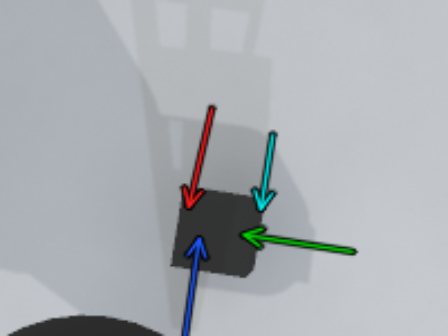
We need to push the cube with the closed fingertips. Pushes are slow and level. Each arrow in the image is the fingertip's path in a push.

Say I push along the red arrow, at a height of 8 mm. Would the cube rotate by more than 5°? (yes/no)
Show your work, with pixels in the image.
The push goes from (212, 108) to (189, 206).
In the image, it goes mostly down.
The center of mass is at (219, 231).
The push's line passes left of the center of mass.
Pushing down, left of the center of mass, turns it counterclockwise.
Answer: yes
